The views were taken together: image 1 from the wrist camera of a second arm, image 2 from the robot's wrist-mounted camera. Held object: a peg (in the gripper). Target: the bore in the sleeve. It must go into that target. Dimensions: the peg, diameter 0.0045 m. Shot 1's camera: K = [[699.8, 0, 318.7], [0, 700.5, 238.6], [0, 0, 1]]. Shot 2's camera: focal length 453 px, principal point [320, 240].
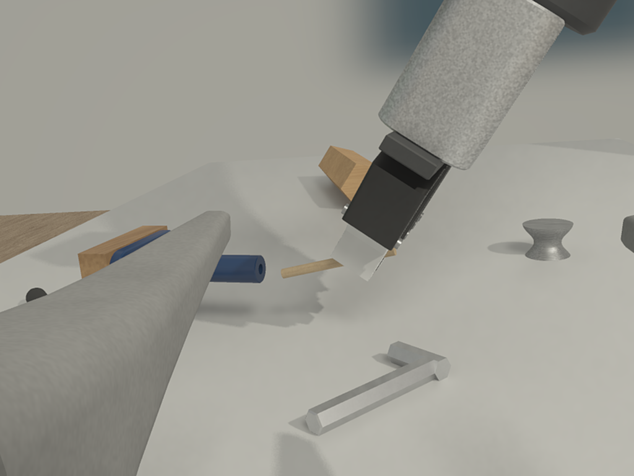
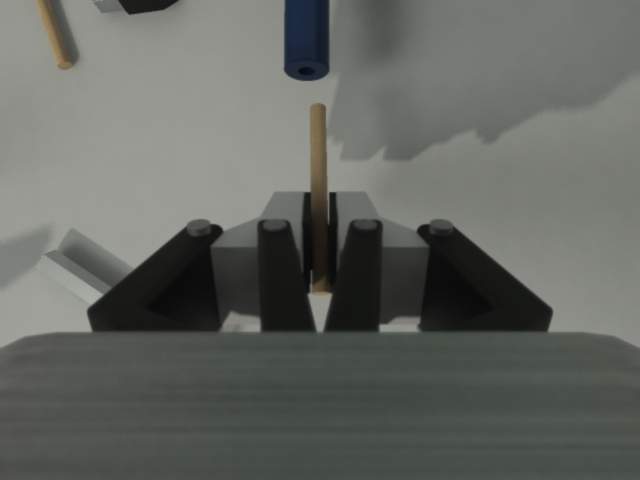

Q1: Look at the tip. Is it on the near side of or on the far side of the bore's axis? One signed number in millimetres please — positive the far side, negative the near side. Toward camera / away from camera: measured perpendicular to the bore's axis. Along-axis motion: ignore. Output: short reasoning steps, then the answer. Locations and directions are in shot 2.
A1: Shot 2: tip at [317, 107], bore at [306, 71]
Shot 1: tip at [282, 273], bore at [260, 269]
Let g be the gap along the axis, d the offset away from shot 2's camera, and s the offset to the right in shot 2
s ≈ 3.2 mm
In shot 2 it looks 9.6 mm out along the axis: 0.89 g + 0.45 d - 0.01 s = 9.6
In shot 1 it looks 1.9 mm across the axis (down is positive): 0.96 d - 0.28 s = 1.9
Solving: g = 9.3 mm, d = 2.9 mm
Answer: 2.9
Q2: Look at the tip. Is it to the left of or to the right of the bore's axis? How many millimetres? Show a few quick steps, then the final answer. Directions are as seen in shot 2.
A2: Tip at [317, 107], bore at [306, 71]
Gap along the axis ≈ 9.3 mm
Pushed straight in, it lands at [317, 76]
Its miss has a component of 11.2 px right
Scale that way ≈ 3.56 px/mm
Offset = 11.2 / 3.56 = 3.1 mm
Answer: 3.1 mm right
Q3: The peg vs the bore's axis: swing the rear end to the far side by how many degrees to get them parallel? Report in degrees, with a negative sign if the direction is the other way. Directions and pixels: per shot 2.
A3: 12
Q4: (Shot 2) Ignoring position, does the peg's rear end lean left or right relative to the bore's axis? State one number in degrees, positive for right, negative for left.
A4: 1
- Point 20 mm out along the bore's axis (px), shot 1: [302, 269]
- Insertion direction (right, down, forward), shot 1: [-0.95, 0.00, 0.32]
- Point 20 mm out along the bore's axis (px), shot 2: [306, 141]
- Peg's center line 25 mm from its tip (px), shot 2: [319, 188]
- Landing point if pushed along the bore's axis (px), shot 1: [263, 273]
